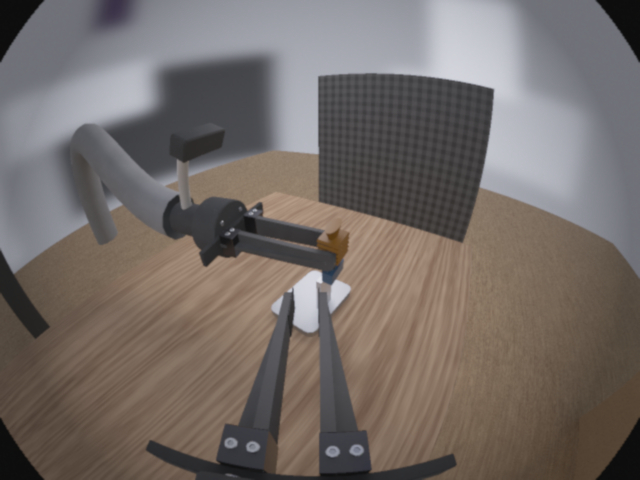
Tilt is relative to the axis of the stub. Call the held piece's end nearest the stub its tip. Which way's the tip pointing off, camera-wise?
Away from the camera.
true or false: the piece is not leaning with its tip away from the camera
false
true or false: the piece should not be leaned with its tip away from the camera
true
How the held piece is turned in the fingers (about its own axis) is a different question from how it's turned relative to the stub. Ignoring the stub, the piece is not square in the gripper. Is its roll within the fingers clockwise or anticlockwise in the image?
Clockwise
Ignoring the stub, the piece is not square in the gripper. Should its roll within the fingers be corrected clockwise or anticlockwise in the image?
Anticlockwise
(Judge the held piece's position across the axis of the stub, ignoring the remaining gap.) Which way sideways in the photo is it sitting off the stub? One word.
right
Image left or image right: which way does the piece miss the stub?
Image right
